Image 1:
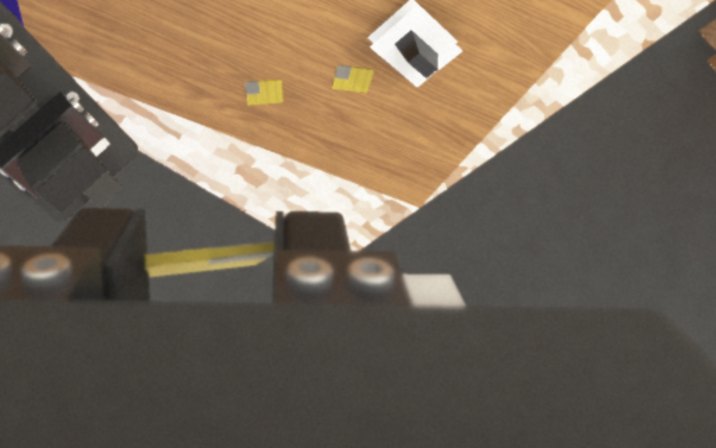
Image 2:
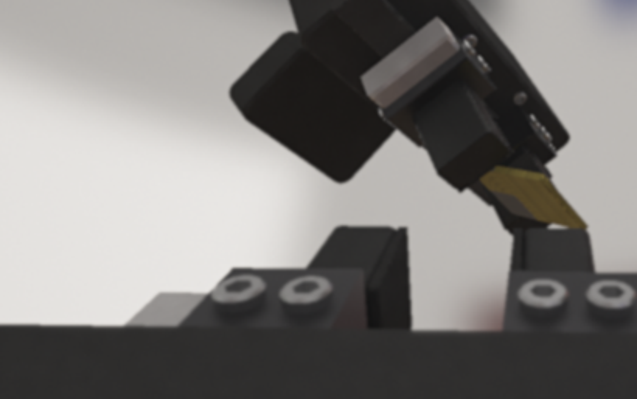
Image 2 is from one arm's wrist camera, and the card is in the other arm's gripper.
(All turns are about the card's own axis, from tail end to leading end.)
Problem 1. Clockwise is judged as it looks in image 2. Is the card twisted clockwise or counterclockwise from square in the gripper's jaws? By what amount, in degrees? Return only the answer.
Clockwise, 7.9°
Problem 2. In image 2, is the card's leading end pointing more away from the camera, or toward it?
Toward
